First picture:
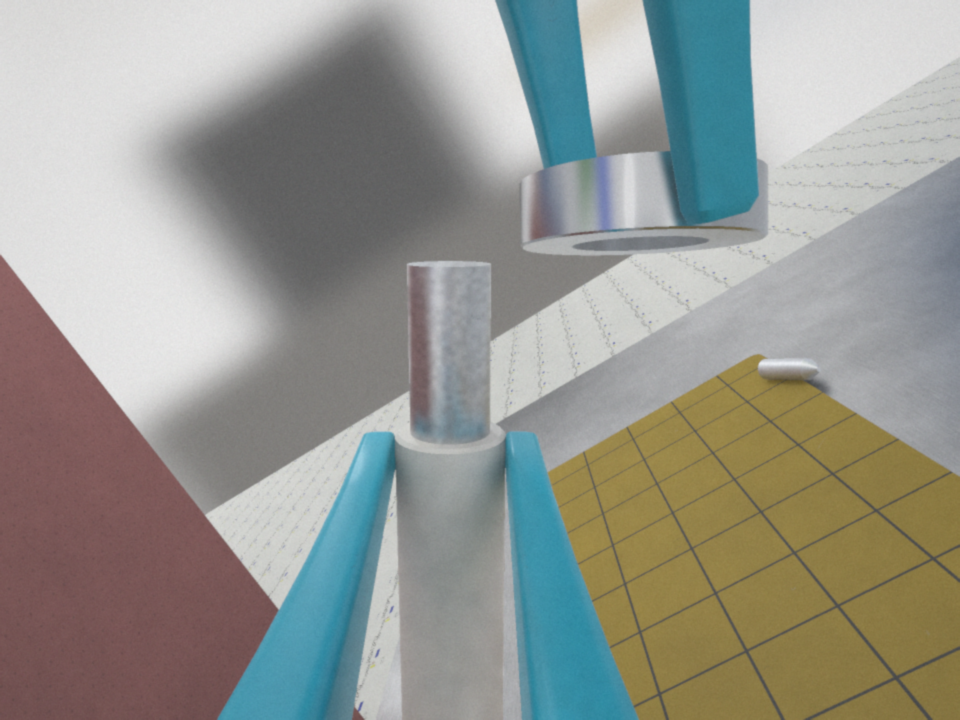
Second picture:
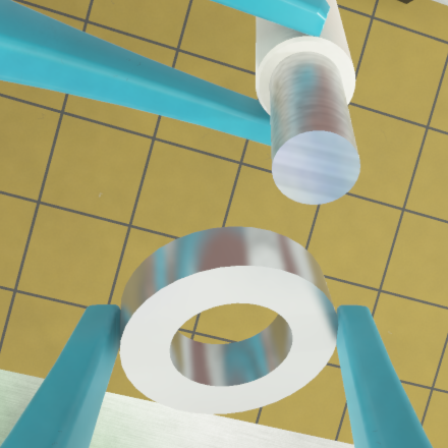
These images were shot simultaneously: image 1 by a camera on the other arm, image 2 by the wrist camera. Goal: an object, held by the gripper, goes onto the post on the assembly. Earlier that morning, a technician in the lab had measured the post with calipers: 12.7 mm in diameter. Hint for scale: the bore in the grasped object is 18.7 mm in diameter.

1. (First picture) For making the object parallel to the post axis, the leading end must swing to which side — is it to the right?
No

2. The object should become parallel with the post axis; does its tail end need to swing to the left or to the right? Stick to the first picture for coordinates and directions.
Right

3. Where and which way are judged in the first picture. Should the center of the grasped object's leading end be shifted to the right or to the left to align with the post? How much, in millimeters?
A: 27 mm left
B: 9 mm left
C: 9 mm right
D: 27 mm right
A

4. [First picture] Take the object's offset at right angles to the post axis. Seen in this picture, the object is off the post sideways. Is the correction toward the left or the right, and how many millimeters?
Toward the left, 27 mm

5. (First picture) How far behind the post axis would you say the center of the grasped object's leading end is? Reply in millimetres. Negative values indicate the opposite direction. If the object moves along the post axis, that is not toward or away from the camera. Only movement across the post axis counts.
-4

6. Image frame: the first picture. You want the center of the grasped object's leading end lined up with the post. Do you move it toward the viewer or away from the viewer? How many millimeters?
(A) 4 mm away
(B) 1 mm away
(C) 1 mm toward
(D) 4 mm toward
A

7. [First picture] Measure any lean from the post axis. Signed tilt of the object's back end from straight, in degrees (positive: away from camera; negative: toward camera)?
+8°

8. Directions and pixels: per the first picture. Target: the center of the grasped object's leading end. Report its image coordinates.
(638, 244)

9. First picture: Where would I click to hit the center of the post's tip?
(448, 263)

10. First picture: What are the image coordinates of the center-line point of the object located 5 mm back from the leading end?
(638, 208)

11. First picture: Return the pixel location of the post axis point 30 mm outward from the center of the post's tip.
(447, 51)

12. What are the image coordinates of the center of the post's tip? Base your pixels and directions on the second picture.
(316, 169)

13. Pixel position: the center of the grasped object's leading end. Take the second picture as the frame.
(225, 305)

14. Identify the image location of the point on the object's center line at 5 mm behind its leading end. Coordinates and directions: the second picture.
(229, 328)

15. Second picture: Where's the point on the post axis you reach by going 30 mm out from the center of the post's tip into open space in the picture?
(335, 322)

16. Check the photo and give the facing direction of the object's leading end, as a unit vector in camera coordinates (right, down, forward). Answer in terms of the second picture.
[-0.16, -0.61, 0.77]

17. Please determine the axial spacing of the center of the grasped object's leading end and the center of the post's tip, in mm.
3

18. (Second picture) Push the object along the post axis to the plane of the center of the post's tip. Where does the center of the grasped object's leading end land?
(226, 291)

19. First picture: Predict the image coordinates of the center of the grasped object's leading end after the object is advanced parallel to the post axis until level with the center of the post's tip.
(637, 267)

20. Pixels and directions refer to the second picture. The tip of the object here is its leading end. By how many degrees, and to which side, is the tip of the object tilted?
9° to the left

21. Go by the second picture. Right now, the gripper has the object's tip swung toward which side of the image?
Left

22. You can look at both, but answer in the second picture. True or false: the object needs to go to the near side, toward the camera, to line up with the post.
True
